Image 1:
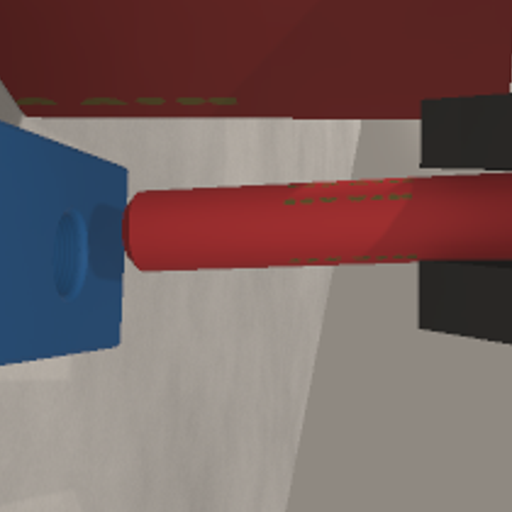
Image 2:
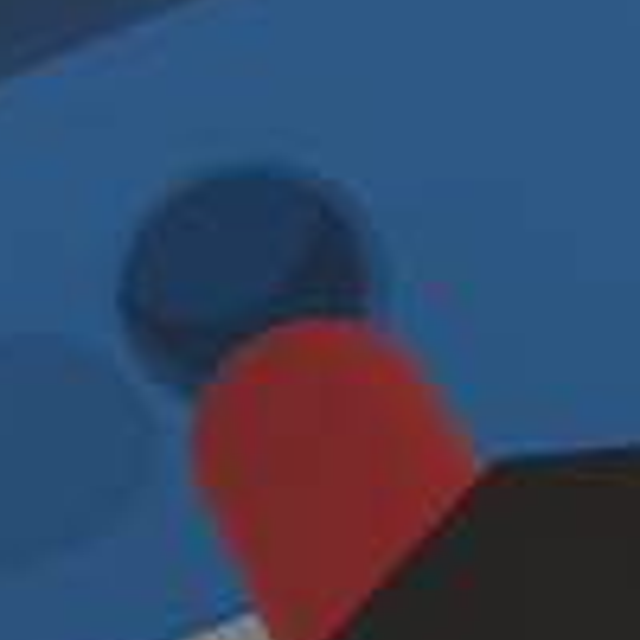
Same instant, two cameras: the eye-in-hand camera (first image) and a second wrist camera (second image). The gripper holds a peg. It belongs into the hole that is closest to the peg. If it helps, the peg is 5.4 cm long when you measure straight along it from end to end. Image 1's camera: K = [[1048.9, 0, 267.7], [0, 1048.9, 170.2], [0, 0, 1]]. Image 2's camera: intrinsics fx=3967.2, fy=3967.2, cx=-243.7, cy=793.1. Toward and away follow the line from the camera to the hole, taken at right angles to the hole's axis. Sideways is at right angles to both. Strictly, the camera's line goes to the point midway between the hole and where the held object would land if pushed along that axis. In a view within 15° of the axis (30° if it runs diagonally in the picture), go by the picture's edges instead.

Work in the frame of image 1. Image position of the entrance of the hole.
(71, 254)

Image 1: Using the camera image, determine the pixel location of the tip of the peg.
(132, 231)

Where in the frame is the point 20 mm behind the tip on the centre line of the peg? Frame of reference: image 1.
(300, 224)

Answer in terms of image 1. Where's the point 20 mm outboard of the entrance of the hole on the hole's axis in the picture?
(237, 259)

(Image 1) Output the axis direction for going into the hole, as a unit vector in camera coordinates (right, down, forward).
[-0.98, -0.01, 0.18]

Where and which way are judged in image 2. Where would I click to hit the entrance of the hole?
(245, 300)

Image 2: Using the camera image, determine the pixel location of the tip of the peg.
(304, 424)

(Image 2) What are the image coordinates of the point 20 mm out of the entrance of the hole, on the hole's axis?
(328, 472)

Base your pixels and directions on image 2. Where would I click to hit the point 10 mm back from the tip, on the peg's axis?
(363, 527)

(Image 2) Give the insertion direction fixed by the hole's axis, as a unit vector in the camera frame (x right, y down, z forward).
[-0.03, -0.41, 0.91]

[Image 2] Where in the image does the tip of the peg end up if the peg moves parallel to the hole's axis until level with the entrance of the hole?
(275, 363)

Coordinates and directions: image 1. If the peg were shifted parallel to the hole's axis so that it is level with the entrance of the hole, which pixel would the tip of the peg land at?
(72, 230)

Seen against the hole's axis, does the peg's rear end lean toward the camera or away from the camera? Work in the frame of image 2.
Away

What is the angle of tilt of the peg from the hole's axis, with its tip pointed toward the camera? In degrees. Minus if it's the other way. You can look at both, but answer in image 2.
+3.7

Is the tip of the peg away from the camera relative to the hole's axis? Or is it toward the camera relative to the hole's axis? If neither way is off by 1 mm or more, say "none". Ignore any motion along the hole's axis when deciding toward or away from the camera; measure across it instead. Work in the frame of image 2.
Away

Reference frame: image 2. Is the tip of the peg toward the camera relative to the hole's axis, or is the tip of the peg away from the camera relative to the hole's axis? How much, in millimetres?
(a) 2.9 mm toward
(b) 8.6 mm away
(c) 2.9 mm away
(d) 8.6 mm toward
c

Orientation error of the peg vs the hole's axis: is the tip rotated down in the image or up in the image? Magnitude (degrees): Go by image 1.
Down, 3.7°

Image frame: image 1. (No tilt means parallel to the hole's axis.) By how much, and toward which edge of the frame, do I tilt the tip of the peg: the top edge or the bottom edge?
3.7° toward the top edge
